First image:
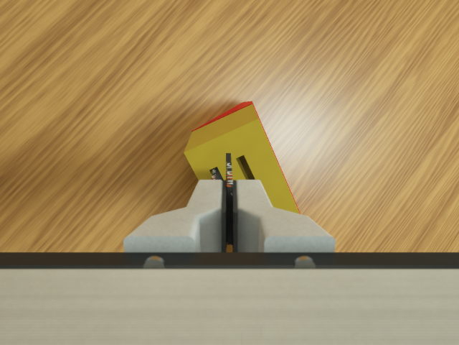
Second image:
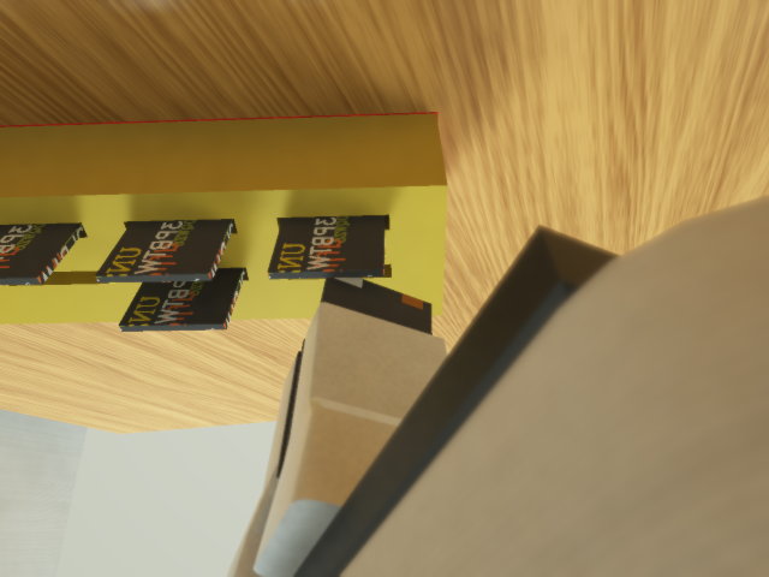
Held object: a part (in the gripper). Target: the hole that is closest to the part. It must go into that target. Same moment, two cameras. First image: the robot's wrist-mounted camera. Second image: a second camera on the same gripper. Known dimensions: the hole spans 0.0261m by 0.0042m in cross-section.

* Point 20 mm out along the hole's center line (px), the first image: (253, 197)
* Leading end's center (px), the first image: (228, 178)
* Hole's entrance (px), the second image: (339, 272)
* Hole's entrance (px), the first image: (250, 179)
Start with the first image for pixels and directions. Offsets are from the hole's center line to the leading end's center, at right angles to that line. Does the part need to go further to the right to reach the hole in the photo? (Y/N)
Y
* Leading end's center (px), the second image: (380, 288)
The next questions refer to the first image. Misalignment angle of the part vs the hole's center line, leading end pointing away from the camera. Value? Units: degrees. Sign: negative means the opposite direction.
-3
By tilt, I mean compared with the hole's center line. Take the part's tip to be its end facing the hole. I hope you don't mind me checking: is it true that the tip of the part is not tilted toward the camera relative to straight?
No
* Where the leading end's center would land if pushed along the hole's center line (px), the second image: (381, 247)
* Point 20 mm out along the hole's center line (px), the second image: (332, 327)
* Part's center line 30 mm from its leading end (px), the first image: (229, 213)
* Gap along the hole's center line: 15.4 mm
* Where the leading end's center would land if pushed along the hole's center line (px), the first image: (228, 166)
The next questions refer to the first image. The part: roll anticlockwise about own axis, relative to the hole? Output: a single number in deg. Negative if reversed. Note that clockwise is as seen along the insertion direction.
-25
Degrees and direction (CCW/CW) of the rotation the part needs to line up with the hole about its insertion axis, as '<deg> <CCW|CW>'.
25 CCW
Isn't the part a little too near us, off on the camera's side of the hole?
Yes
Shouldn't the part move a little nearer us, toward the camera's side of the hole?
No
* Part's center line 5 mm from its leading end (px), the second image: (378, 303)
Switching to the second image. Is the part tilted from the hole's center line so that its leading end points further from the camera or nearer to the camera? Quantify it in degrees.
0°
